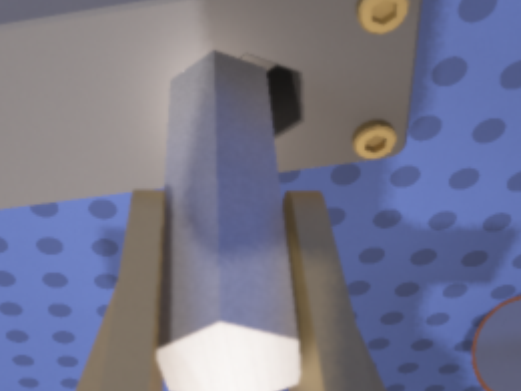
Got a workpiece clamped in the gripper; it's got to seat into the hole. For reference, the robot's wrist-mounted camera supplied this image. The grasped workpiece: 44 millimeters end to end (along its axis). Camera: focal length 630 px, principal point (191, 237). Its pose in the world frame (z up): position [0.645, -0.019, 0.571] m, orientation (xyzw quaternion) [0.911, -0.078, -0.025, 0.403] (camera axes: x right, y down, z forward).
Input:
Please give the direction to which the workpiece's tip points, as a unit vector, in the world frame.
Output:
[0.03, 0.00, -1.00]
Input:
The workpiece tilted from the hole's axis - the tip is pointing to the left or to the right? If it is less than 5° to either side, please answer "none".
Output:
none
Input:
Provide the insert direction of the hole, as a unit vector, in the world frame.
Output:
[0.00, 0.00, -1.00]
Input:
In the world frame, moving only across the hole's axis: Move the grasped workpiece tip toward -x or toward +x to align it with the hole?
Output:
+x
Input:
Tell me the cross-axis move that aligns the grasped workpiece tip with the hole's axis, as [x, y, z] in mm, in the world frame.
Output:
[4.3, -2.5, 0.0]
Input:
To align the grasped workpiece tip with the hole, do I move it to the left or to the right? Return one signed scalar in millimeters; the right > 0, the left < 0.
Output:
4.4
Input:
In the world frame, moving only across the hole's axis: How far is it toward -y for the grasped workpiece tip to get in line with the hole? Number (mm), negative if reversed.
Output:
2.5
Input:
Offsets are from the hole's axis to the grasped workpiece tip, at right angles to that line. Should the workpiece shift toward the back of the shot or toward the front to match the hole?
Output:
Toward the back
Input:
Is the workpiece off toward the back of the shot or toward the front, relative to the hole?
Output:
Toward the front
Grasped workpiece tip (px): (220, 96)
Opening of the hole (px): (252, 104)
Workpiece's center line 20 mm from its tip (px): (224, 193)
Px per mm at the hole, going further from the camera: 5.6
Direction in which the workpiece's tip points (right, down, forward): [0.01, -0.74, 0.67]
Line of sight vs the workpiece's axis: 36°
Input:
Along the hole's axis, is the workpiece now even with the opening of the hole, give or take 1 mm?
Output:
Yes
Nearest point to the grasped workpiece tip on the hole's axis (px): (252, 106)
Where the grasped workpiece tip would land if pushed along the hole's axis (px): (220, 95)
